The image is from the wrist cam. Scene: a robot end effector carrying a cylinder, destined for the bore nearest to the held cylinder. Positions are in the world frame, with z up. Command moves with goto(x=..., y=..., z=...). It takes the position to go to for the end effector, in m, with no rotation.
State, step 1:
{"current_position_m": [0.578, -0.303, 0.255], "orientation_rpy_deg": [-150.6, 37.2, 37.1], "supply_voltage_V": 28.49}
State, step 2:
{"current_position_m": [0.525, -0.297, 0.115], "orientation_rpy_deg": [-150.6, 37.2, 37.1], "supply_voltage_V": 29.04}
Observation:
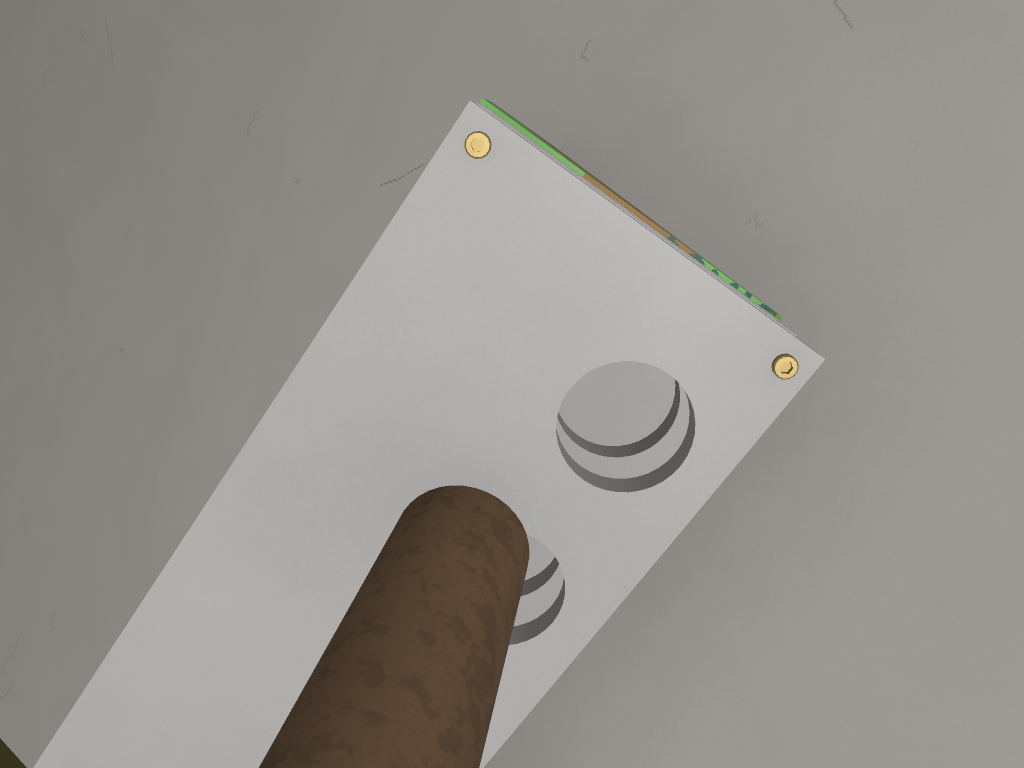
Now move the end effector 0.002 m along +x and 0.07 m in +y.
goto(x=0.527, y=-0.227, z=0.115)

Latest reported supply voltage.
29.04 V

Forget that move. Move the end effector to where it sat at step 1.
goto(x=0.578, y=-0.303, z=0.255)
